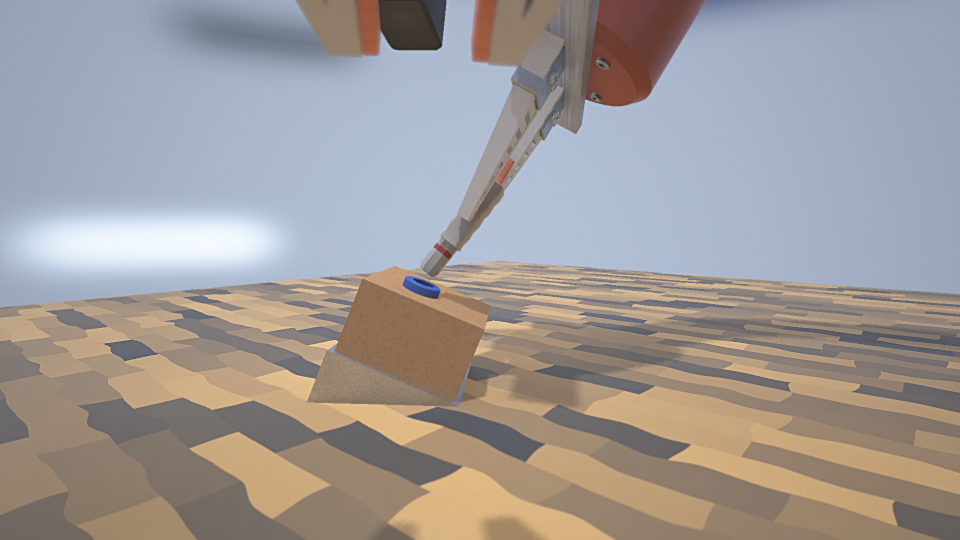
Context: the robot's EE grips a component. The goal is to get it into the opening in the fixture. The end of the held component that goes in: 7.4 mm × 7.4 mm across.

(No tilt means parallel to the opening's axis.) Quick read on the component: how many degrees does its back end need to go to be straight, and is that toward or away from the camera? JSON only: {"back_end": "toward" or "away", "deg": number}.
{"back_end": "toward", "deg": 8}

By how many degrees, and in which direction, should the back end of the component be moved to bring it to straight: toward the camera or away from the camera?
8°, toward the camera

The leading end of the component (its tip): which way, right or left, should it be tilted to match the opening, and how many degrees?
Right, 17°

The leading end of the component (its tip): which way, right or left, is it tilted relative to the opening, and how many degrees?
Left, 17°

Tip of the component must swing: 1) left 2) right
2
